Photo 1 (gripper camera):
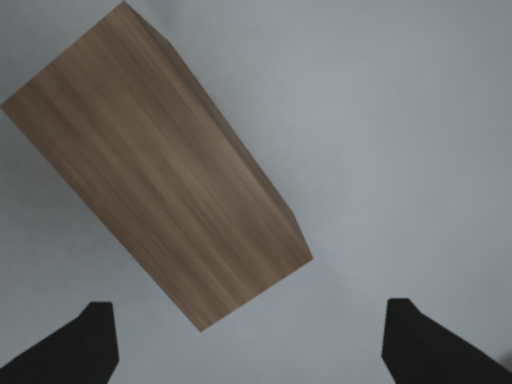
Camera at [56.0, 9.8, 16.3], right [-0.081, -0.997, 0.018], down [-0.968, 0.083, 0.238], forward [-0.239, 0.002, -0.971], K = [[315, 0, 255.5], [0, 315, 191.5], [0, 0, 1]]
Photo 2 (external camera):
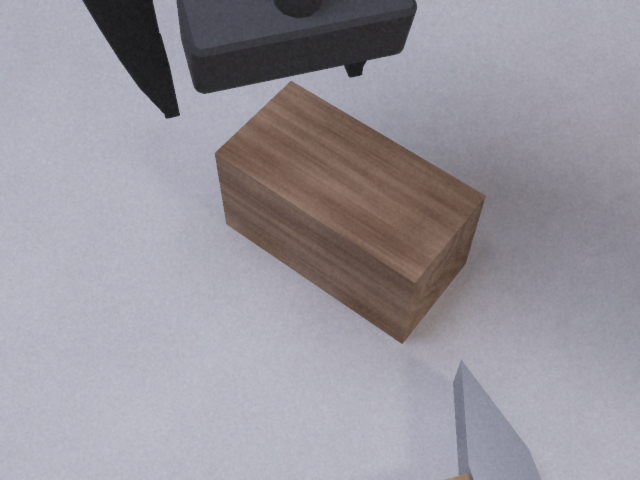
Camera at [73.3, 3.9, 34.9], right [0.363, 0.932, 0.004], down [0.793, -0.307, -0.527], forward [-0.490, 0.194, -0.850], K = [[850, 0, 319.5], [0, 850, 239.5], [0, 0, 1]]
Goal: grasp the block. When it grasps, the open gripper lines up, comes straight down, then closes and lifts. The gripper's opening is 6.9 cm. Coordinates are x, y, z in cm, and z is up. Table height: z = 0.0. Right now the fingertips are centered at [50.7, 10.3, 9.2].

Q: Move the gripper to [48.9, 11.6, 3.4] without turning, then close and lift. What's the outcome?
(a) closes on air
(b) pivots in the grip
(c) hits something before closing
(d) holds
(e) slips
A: e
